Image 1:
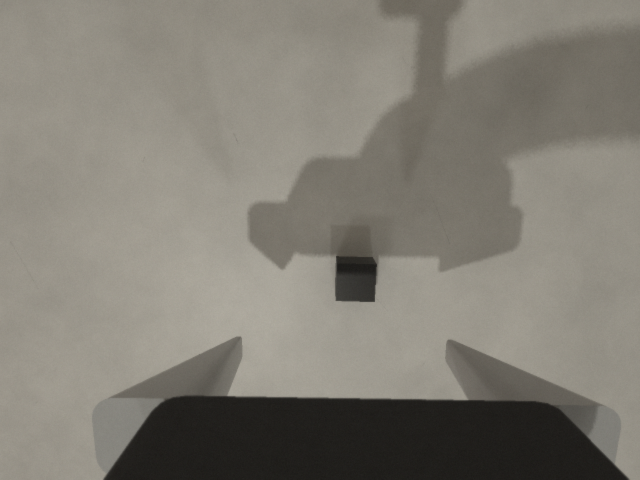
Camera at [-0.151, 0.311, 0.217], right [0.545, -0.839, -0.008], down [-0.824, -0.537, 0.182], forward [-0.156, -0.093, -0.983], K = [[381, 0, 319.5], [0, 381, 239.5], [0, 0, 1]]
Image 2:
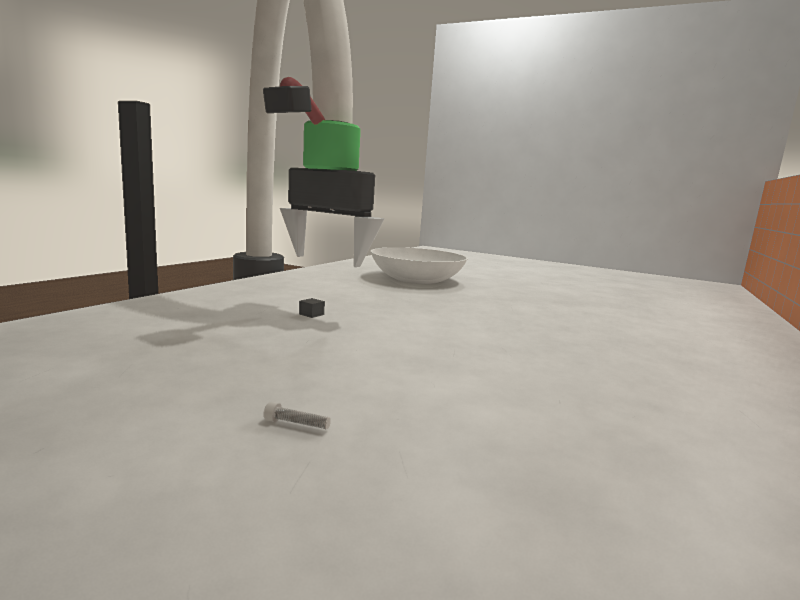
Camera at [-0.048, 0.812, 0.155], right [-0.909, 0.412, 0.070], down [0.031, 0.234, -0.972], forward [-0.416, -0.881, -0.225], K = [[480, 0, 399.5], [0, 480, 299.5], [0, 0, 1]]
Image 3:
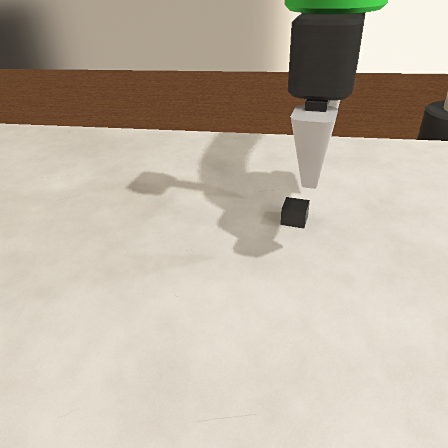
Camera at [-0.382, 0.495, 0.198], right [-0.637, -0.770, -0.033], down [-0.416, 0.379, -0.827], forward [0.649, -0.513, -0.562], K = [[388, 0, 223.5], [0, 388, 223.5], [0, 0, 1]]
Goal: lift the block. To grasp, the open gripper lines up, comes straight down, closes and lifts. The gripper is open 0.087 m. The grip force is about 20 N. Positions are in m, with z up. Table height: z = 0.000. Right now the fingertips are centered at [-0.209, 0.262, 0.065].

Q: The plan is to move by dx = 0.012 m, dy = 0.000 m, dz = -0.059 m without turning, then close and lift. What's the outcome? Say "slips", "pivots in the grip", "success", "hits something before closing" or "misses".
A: success
